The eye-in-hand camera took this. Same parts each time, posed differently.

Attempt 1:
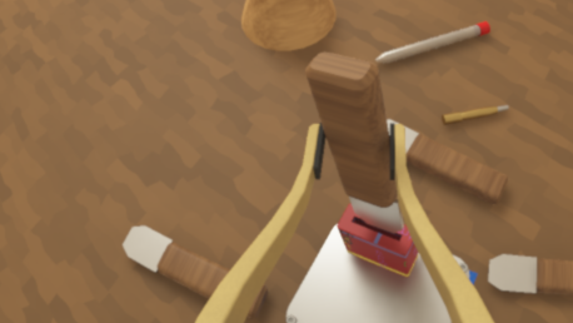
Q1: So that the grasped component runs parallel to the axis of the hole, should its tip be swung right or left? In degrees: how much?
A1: Left, 1.2 deg
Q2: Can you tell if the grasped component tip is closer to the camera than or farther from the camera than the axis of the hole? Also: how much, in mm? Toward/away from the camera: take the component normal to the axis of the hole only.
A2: Closer, 1.7 mm

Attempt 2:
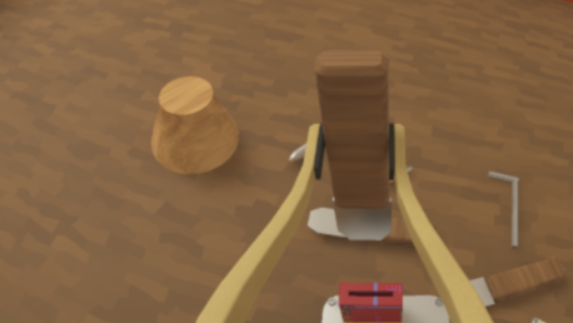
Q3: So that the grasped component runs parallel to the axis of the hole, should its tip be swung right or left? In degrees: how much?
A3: 0.0 deg
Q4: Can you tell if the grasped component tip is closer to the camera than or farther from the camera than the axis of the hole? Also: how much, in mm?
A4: 0.0 mm

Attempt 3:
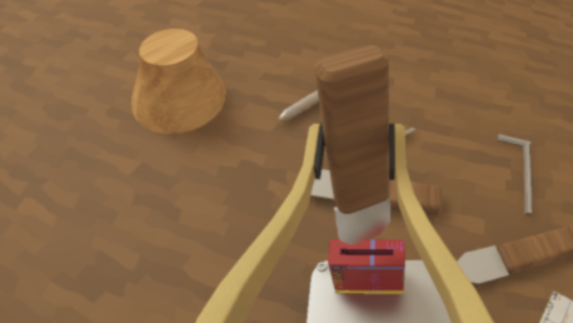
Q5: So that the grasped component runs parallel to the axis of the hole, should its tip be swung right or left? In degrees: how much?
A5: 0.0 deg
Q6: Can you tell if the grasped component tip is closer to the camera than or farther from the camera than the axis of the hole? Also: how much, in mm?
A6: Farther, 0.3 mm

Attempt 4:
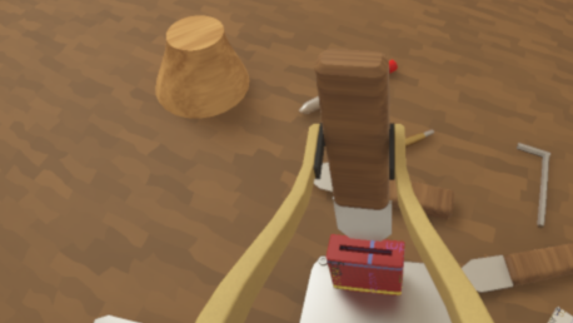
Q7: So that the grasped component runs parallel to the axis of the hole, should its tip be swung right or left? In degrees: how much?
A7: 0.0 deg
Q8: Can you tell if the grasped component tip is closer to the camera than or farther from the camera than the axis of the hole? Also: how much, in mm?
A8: Closer, 0.5 mm

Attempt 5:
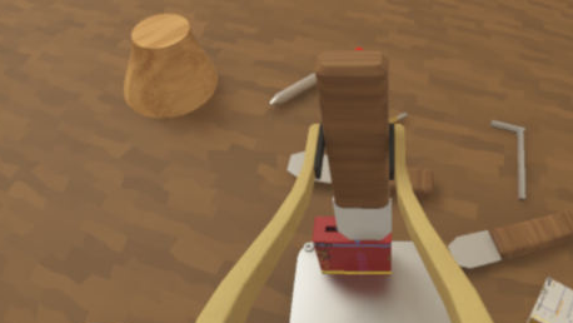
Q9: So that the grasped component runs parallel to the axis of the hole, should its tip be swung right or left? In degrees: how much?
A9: 0.0 deg
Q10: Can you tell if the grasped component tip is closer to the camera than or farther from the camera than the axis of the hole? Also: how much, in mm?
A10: Closer, 6.3 mm

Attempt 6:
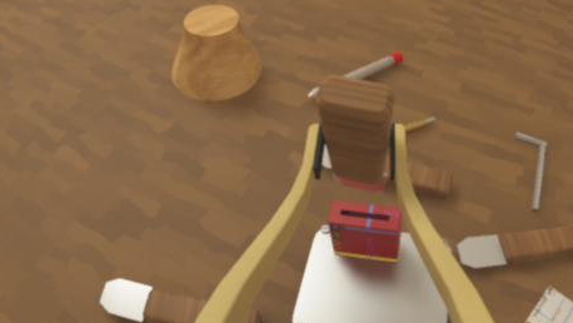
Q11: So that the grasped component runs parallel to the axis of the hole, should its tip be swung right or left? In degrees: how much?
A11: Right, 0.6 deg
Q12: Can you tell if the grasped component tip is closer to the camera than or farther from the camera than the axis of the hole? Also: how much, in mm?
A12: Farther, 3.0 mm

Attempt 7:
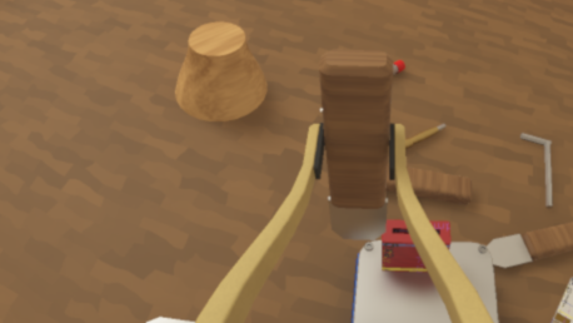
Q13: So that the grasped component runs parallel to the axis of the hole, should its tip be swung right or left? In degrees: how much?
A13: Right, 1.4 deg
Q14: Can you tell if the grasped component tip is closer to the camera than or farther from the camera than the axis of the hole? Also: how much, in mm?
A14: Closer, 20.9 mm
